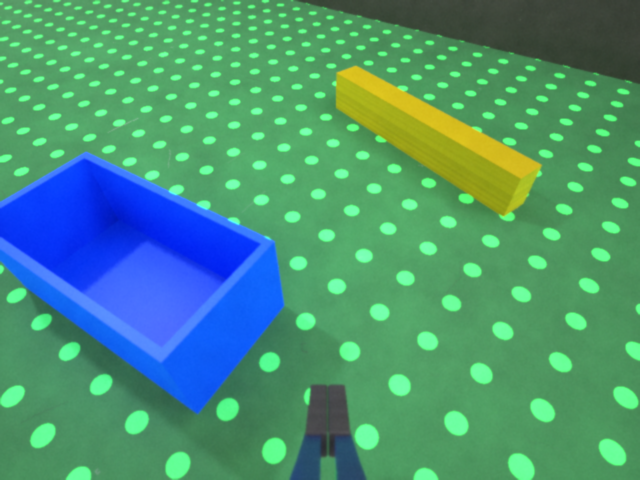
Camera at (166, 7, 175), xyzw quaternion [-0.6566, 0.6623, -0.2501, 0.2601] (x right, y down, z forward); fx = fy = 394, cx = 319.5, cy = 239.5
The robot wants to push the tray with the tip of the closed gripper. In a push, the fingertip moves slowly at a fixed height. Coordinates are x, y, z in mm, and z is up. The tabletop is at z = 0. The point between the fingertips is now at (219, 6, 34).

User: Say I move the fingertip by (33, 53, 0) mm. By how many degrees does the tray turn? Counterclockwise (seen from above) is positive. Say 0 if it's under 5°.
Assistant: 0

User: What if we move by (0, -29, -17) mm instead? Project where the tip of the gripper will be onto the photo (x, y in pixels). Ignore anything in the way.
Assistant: (402, 410)

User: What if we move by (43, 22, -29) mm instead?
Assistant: (280, 328)
